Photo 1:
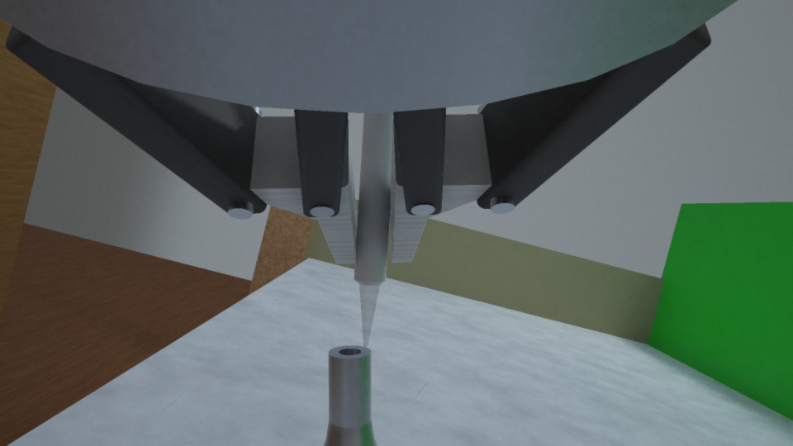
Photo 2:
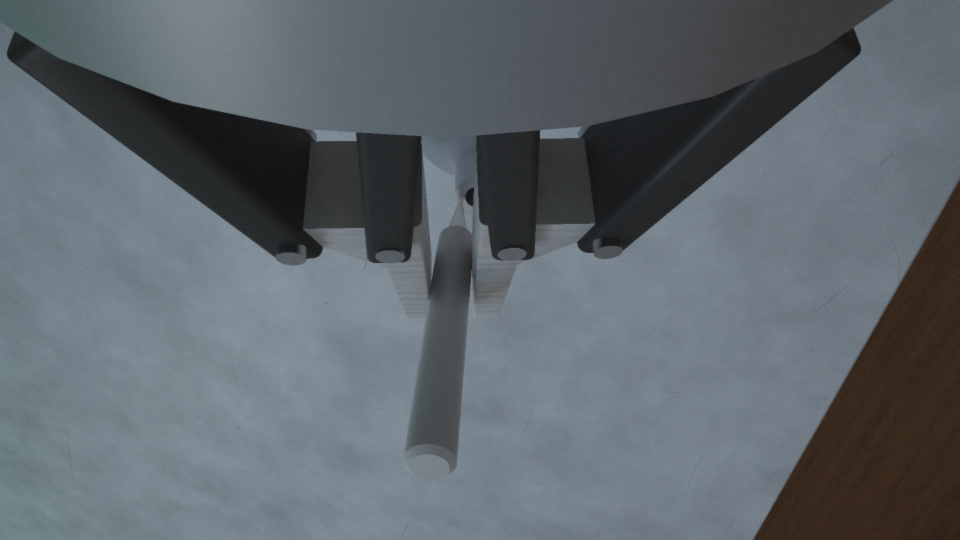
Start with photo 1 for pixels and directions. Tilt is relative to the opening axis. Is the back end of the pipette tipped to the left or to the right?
right

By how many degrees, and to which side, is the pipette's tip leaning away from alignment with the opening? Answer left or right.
4 degrees, left

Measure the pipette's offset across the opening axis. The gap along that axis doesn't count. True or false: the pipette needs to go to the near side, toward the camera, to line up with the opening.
True

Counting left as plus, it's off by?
-4.0 mm
